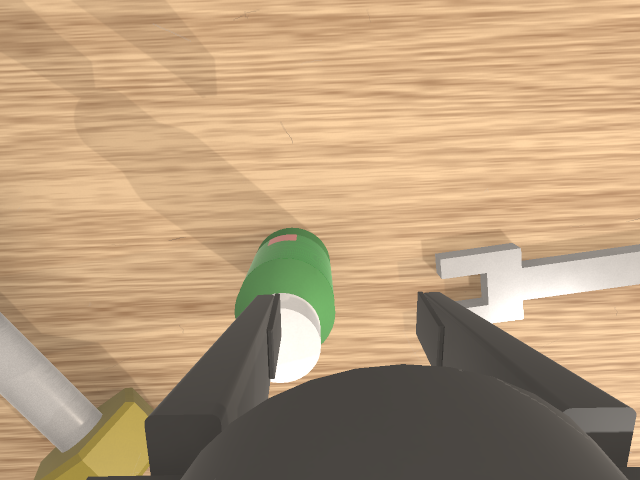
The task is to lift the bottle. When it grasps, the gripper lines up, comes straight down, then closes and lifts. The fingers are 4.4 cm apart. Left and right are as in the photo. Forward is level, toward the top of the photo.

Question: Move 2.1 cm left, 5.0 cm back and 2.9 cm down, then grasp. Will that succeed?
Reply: No
